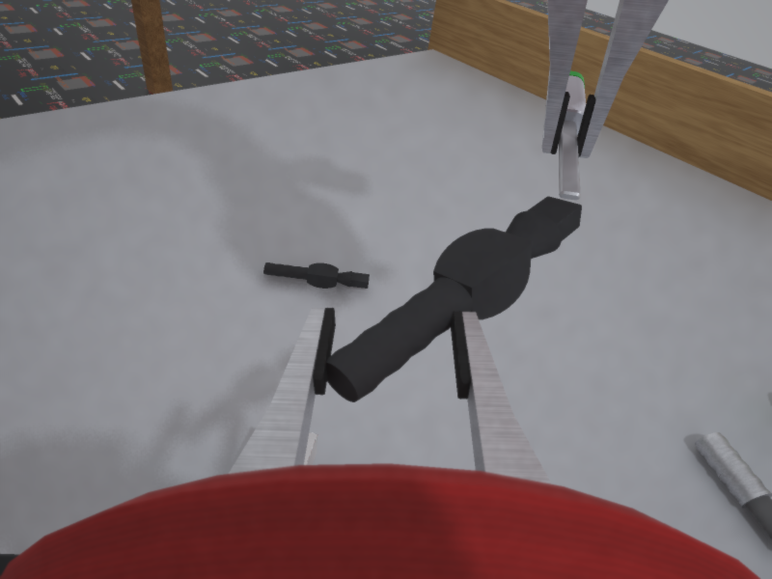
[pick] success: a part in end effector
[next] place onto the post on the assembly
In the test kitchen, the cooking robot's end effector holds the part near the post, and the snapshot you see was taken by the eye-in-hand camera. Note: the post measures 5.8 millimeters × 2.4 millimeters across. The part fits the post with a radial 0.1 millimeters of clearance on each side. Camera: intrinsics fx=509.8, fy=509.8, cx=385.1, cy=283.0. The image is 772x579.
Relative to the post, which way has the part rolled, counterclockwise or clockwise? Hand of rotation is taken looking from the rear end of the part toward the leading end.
counterclockwise
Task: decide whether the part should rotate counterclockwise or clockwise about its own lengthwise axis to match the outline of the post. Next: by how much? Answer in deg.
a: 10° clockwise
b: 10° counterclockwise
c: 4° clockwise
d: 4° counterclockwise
a
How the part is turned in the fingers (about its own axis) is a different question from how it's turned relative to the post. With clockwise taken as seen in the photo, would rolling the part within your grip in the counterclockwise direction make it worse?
Yes
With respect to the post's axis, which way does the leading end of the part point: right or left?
right
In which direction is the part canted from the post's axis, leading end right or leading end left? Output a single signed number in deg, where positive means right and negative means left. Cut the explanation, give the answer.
29
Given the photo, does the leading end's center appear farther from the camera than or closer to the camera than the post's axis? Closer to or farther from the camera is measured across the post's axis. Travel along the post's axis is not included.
closer
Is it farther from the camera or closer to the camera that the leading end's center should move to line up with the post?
farther
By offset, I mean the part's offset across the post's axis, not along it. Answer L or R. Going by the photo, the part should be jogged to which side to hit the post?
R
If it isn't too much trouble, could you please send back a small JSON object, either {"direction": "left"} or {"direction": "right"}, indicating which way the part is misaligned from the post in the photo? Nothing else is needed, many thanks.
{"direction": "left"}
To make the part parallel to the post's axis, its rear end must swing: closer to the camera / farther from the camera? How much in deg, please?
9° farther
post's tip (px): (569, 196)
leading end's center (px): (563, 211)
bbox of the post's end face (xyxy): [561, 194, 578, 199]
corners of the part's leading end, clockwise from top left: (547, 195), (582, 204), (580, 227), (545, 217)
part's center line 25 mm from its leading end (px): (509, 252)
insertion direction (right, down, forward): [0.24, -0.66, 0.72]
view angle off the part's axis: 37°
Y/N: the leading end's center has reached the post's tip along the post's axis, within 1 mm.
no
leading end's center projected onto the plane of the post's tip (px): (563, 193)
